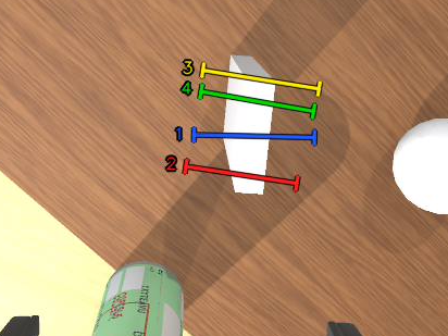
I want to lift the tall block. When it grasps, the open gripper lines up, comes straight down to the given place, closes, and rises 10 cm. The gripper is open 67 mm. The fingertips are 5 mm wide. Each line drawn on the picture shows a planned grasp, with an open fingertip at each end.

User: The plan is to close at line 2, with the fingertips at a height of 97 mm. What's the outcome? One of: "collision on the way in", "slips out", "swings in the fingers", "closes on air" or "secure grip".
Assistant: secure grip
